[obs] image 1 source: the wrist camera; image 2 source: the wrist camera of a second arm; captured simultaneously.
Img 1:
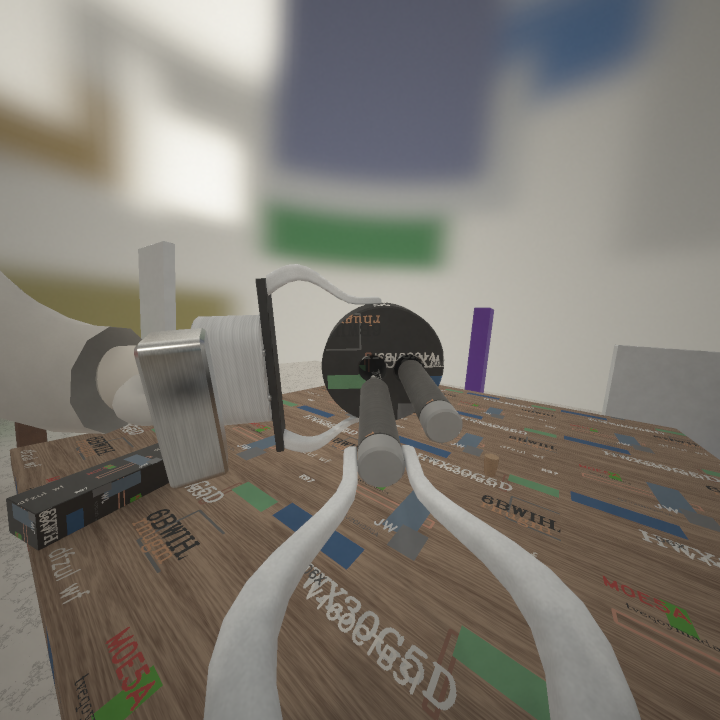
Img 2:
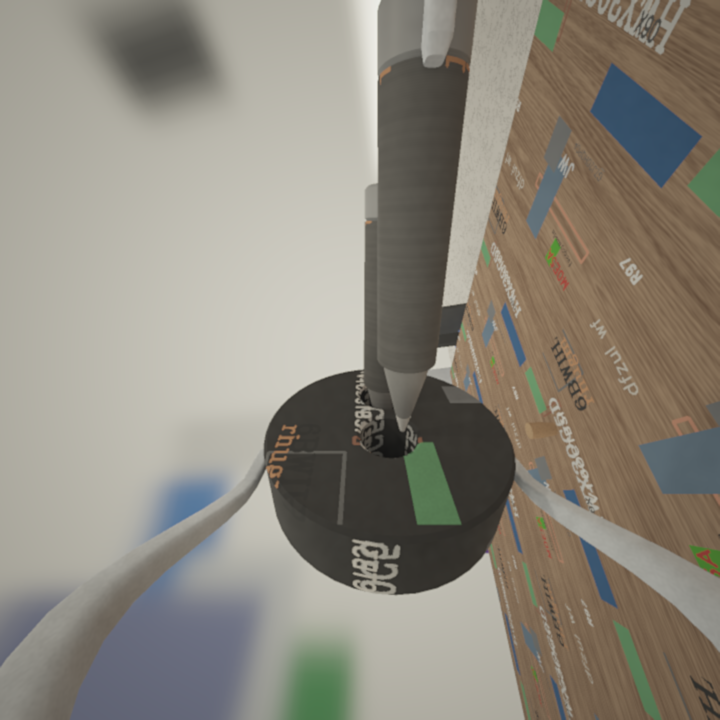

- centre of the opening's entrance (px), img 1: [372, 369]
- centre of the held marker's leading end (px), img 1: [373, 376]
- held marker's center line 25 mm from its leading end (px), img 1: [374, 389]
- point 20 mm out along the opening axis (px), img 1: [374, 379]
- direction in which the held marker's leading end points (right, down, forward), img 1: [0.02, -0.27, 0.96]
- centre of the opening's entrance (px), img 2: [388, 434]
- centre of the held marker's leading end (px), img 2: [402, 429]
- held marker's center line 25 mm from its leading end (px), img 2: [405, 371]
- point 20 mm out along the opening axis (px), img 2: [391, 387]
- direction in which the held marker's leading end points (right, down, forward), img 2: [0.03, 0.88, 0.47]
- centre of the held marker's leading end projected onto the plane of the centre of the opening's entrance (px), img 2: [402, 433]
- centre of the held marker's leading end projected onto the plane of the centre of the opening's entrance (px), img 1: [373, 375]
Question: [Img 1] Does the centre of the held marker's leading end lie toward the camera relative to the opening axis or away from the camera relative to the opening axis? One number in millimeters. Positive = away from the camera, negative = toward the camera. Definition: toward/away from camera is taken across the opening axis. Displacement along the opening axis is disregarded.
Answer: 4.9
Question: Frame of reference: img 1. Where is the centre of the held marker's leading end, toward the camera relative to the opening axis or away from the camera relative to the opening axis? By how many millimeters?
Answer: away, 4.9 mm
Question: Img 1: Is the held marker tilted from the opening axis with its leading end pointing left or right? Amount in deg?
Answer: right, 2°
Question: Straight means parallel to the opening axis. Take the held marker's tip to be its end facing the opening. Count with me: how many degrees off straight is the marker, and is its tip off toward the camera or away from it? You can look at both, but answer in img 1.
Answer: 2 degrees, away from the camera.
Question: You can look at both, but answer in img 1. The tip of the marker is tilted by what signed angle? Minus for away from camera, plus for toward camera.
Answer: -2°
